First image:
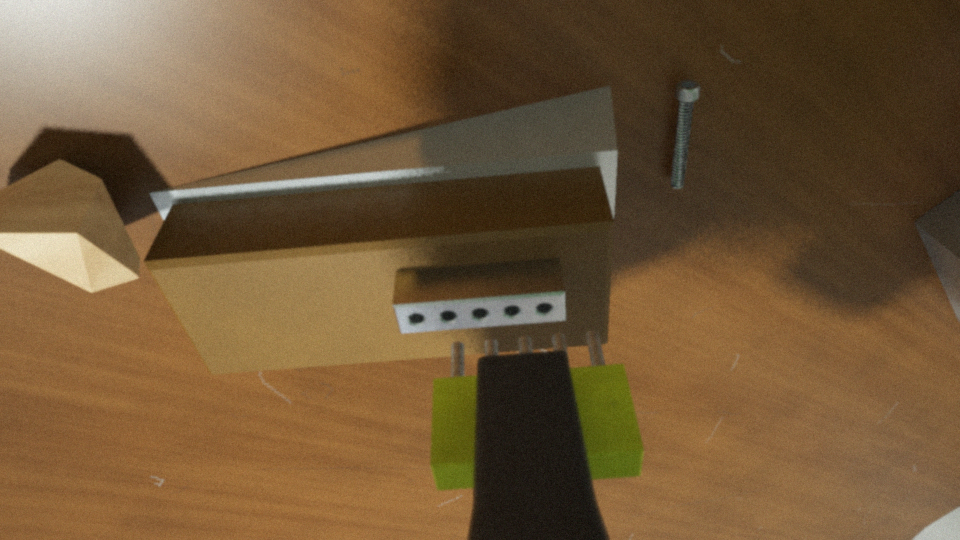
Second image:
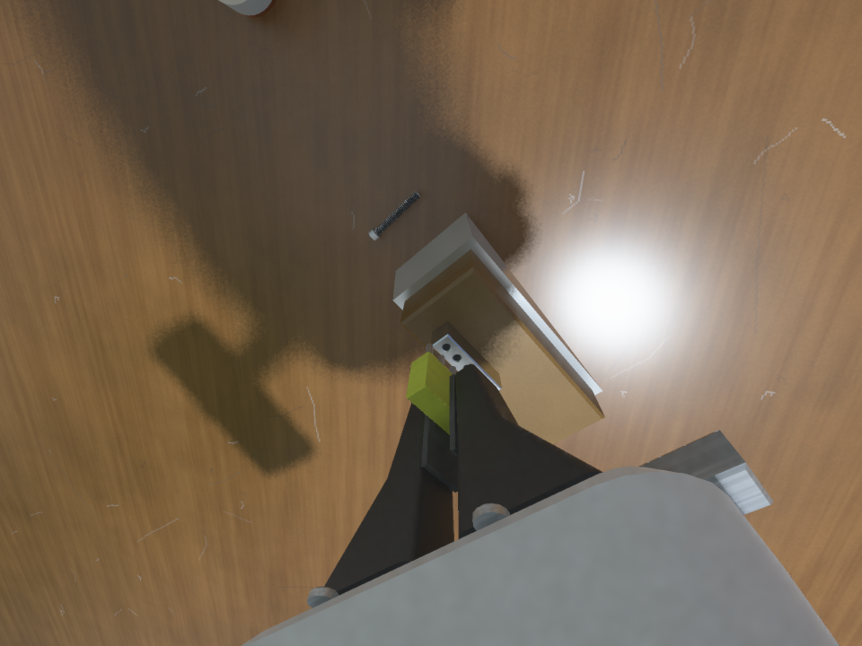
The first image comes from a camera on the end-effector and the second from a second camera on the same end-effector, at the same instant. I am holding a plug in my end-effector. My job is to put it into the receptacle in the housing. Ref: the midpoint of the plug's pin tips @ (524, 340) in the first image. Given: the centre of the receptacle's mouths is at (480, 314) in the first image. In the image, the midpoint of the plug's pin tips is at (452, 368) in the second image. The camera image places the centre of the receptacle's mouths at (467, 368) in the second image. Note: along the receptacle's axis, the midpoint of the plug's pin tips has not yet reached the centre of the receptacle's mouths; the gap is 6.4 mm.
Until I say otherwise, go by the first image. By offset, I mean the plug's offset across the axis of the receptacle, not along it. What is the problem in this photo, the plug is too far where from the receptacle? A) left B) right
B

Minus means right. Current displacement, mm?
-7 mm

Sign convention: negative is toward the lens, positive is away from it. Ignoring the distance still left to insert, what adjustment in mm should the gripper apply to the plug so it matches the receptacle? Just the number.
1
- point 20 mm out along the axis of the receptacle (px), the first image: (483, 421)
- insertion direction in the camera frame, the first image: [-0.02, -0.68, 0.73]
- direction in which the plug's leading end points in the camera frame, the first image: [-0.02, -0.67, 0.74]
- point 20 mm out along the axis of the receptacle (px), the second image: (470, 413)
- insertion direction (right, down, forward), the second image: [0.04, -0.51, 0.86]
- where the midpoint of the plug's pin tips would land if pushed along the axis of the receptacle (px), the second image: (452, 355)
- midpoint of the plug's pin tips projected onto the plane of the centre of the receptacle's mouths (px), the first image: (521, 309)
